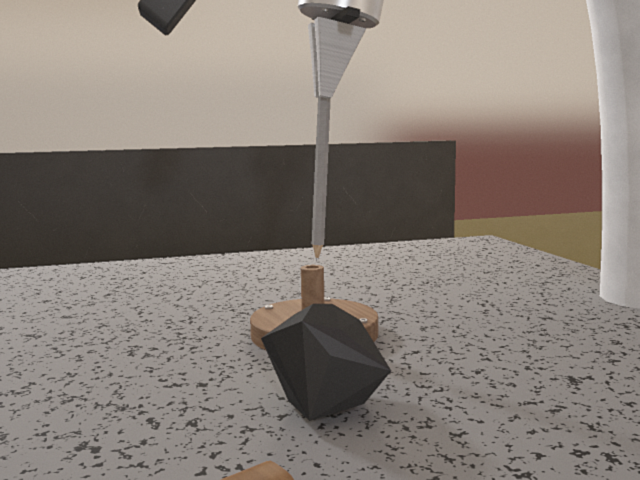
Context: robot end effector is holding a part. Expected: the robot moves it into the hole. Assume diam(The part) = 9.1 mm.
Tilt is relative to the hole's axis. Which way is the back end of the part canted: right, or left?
It's canted right.
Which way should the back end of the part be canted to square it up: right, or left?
It should be canted left.
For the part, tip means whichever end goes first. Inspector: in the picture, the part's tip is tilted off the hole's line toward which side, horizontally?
Left
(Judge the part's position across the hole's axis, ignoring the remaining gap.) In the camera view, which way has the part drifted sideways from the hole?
To the right
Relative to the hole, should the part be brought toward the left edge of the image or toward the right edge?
It should be brought toward the left edge.
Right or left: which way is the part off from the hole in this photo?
It's off to the right.
